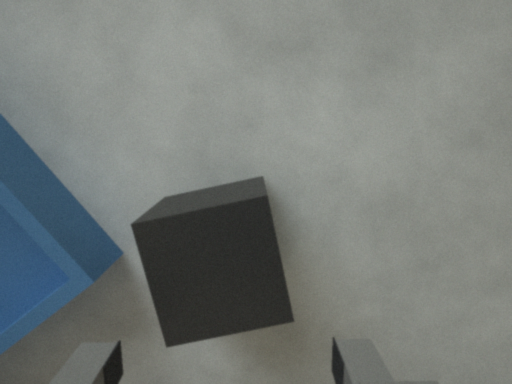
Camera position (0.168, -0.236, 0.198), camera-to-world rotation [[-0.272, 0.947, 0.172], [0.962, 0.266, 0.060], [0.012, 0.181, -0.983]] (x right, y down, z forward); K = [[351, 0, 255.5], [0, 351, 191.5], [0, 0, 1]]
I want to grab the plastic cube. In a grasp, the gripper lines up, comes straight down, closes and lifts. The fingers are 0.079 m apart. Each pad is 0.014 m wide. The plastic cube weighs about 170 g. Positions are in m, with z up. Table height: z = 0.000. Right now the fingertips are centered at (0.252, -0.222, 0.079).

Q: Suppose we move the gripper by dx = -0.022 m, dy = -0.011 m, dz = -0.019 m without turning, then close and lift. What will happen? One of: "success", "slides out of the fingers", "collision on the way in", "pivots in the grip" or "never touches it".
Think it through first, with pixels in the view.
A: Open fingertips: (123, 275) and (312, 273)
Their height above the table: 0.060 m
Way in: clear.
Between the pads: nothing. They close 0.002 m short of it.
Answer: never touches it
